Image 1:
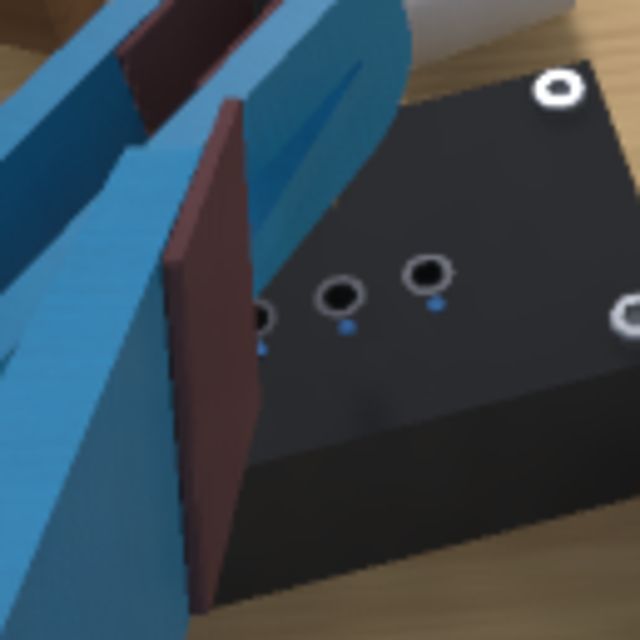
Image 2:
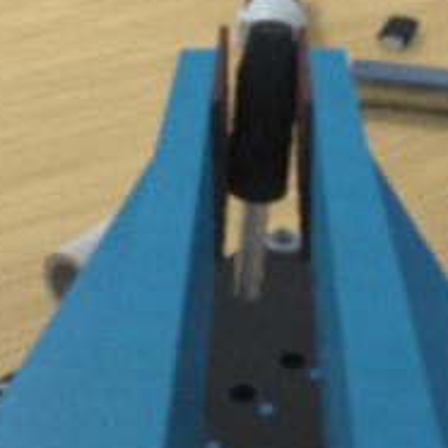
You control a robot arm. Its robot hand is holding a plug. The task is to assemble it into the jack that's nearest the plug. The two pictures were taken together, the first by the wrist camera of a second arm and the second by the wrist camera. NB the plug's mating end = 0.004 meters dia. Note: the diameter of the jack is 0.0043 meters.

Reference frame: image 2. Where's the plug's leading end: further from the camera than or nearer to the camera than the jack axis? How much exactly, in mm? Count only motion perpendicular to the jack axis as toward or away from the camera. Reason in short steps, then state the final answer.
Image 2: lower end at (247, 294), jack at (243, 394)
Image 1: lower end at (334, 196), jack at (339, 296)
Let g be the gap along the axis, d the offset away from image 2's camera, and s the offset to the right in image 2
s ≈ 0.0 mm
In image 2 it looks 14.0 mm out along the axis: 0.75 g + 0.66 d = 14.0
In image 1 it looks 2.4 mm across the axis (right is positive): 0.75 d + 0.66 s = 2.4
Solving: g = 15.9 mm, d = 3.2 mm
Final answer: 3.2 mm further
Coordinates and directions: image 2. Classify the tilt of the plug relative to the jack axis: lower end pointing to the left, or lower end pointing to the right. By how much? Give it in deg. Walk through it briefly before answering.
Lower end at (247, 294)
30 mm back along its center line: (264, 111)
If it were straight, that would be at (254, 111)
The difference has a component of 10.3 px to the right
At about 7.4 px/mm, that's 10.3 / 7.4 = 1.4 mm
Its top leans asin(1.4 / 30) = 3° that way, so its lower end points to the left
Final answer: 3 deg left
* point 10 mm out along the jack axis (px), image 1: (326, 245)
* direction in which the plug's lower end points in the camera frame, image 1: [0.06, 0.60, 0.80]
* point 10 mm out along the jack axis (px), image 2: (245, 340)
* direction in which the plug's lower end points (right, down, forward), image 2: [-0.08, 0.91, 0.40]
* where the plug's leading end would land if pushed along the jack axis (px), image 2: (243, 379)
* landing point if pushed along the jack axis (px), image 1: (355, 278)
